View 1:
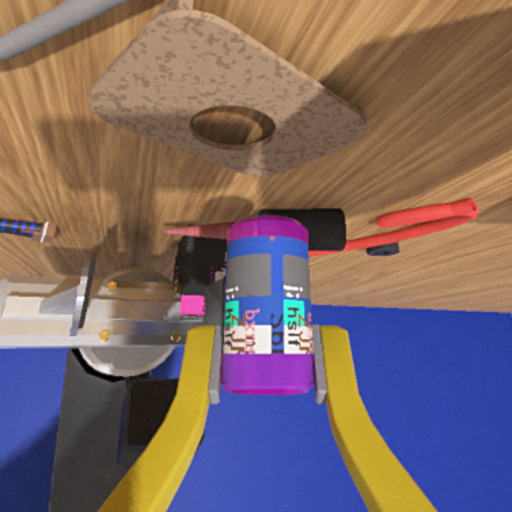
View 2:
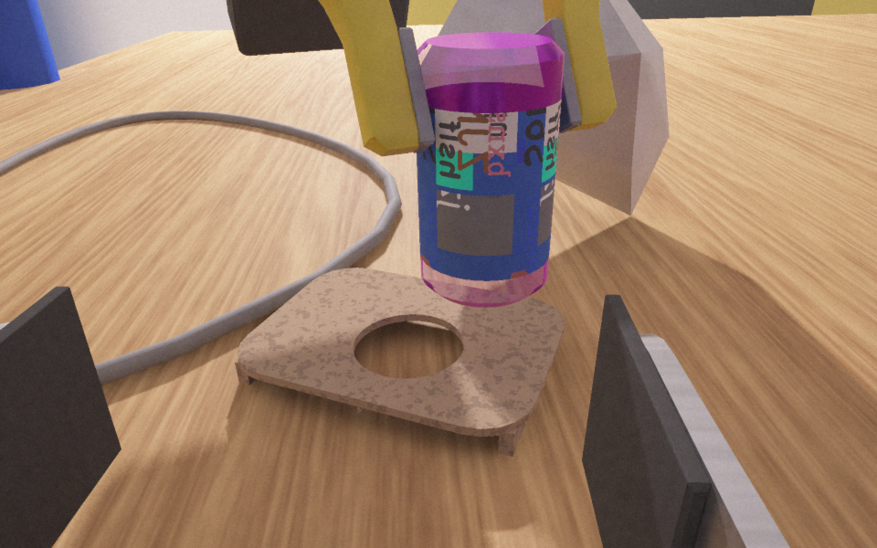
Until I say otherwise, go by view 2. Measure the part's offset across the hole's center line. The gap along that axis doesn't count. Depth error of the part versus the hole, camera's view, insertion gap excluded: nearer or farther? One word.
nearer

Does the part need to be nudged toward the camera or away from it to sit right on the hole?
Away from it

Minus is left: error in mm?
15.7 mm
